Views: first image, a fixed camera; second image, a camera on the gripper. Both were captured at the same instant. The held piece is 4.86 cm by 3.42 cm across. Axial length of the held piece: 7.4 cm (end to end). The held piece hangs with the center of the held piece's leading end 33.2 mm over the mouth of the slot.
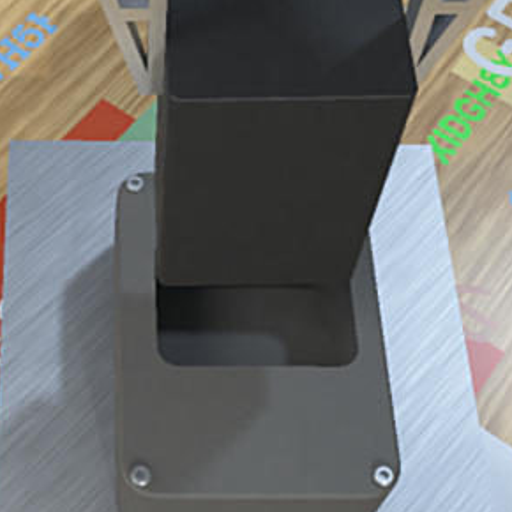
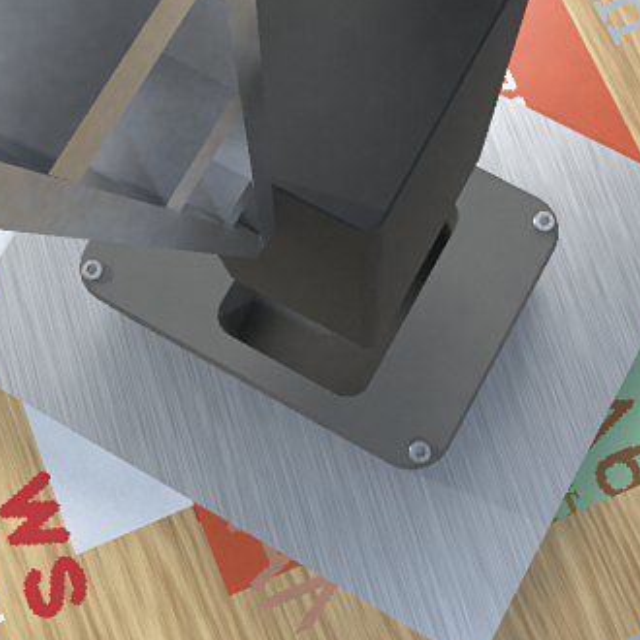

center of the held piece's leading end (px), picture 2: (356, 210)
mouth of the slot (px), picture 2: (338, 264)
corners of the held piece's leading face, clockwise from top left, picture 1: (153, 173), (338, 169), (353, 283), (158, 287)
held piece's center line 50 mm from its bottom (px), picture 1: (273, 104)
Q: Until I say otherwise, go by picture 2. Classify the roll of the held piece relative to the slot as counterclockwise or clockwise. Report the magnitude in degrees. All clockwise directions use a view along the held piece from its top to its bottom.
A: counterclockwise, 1°
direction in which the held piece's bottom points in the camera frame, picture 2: [0.03, 0.20, 0.98]
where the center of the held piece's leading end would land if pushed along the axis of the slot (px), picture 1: (235, 290)
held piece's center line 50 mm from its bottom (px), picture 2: (349, 95)
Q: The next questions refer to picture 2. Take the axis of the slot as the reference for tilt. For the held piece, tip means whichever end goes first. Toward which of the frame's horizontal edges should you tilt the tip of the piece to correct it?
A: Toward the top edge
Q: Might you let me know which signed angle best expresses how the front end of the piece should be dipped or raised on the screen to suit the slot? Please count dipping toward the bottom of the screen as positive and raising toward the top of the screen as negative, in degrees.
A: -2°
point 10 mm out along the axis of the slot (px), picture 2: (336, 254)
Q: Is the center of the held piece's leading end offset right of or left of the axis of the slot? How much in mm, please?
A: right, 5.3 mm
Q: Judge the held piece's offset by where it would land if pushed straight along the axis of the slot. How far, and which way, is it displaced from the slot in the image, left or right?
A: 5.3 mm right
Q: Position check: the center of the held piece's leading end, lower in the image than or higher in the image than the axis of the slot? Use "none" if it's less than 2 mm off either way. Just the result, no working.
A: higher
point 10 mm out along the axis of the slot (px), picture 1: (259, 282)
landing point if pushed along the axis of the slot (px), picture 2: (360, 252)
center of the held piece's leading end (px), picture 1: (251, 226)
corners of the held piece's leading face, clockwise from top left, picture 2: (339, 77), (485, 148), (373, 353), (223, 274)
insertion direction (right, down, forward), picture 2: [0.04, 0.17, 0.99]
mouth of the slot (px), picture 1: (254, 300)
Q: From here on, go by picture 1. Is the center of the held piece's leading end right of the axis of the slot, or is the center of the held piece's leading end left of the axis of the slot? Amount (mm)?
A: left, 5.9 mm
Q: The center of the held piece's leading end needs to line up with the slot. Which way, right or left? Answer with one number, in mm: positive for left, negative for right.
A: -5.9
